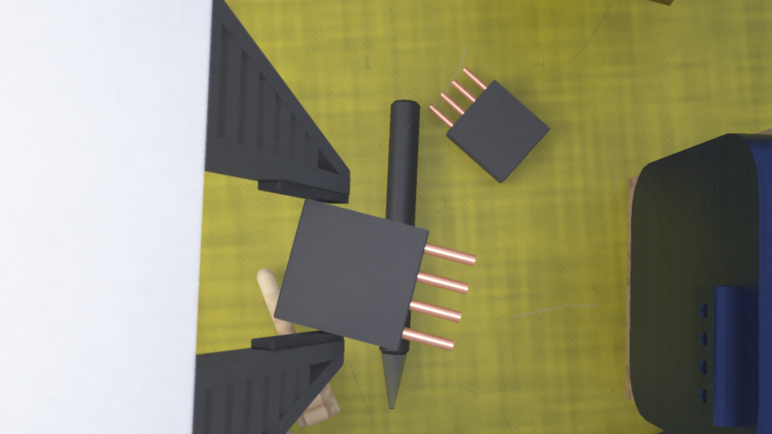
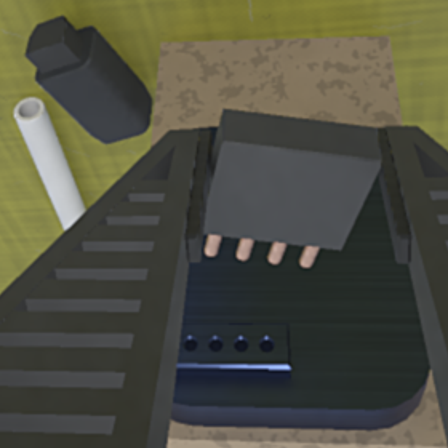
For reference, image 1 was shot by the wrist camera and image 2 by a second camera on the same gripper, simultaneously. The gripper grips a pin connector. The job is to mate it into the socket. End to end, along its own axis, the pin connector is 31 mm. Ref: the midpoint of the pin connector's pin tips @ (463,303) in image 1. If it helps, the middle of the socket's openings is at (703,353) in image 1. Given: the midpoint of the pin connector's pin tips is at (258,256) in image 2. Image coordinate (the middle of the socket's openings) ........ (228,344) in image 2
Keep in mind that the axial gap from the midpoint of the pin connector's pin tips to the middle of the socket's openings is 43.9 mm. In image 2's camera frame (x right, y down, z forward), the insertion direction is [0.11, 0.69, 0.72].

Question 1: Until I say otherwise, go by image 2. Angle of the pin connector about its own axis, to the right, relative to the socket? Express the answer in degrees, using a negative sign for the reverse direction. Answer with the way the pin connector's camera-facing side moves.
0

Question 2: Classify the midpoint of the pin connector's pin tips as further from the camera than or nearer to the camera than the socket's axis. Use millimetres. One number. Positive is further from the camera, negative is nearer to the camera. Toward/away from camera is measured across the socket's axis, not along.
-5.2

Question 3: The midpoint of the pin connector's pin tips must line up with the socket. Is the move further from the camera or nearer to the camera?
further

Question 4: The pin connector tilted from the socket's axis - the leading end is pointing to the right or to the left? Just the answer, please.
left
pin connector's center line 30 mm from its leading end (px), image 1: (298,259)
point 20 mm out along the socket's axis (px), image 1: (593,349)
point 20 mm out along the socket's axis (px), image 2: (221,298)
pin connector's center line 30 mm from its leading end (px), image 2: (299,139)
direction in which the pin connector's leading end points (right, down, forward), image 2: [-0.12, 0.71, 0.69]
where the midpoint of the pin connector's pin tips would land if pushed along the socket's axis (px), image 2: (267,366)
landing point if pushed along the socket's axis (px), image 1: (714,311)
